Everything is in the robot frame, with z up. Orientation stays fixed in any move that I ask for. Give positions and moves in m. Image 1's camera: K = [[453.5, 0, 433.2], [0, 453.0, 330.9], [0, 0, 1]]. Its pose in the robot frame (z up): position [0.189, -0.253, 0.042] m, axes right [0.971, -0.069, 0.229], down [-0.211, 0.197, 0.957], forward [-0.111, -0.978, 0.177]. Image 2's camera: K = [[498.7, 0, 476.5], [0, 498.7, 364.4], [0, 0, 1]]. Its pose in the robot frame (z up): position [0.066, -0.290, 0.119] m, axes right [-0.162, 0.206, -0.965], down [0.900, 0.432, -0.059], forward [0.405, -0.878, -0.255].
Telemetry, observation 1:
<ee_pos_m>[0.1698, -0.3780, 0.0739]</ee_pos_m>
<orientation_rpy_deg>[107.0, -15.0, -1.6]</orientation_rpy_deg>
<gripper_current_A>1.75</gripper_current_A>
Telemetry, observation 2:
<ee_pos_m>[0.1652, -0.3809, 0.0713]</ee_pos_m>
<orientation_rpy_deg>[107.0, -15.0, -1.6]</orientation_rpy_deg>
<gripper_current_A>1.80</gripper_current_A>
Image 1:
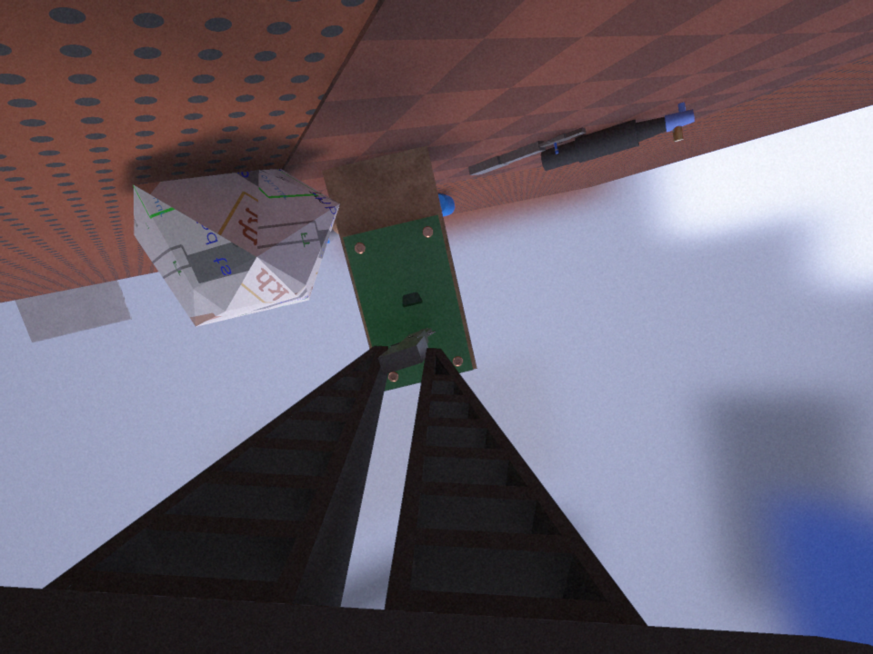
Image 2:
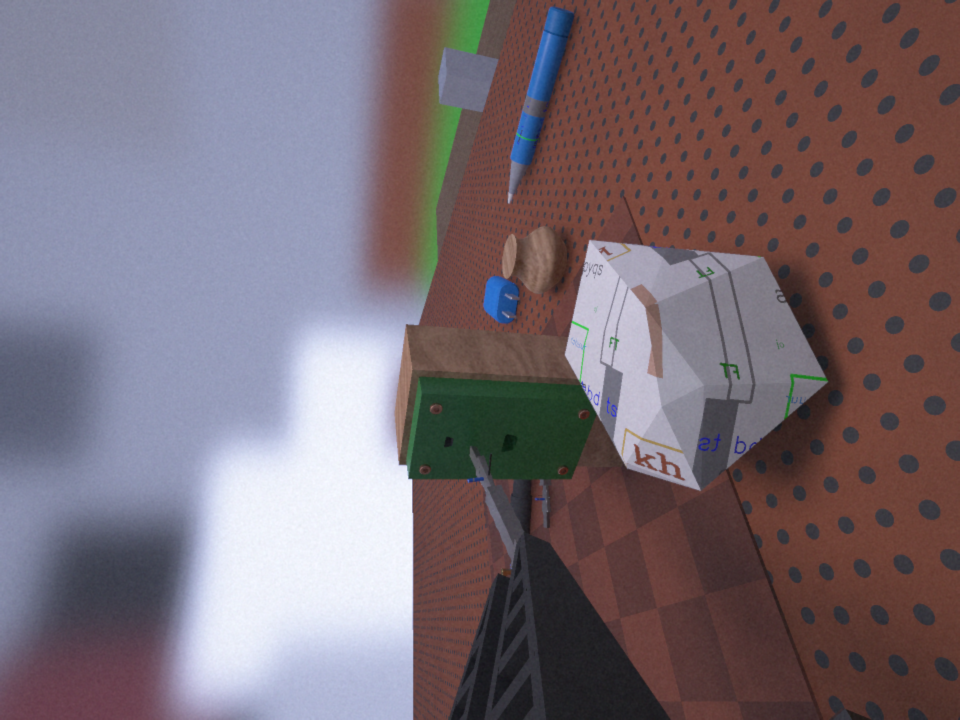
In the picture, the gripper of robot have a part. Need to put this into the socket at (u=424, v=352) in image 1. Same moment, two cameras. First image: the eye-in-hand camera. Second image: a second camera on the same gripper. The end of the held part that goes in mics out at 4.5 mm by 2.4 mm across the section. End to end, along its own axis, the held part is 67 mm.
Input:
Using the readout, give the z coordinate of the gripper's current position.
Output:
0.0713
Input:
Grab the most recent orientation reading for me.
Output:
[107.0, -15.0, -1.6]
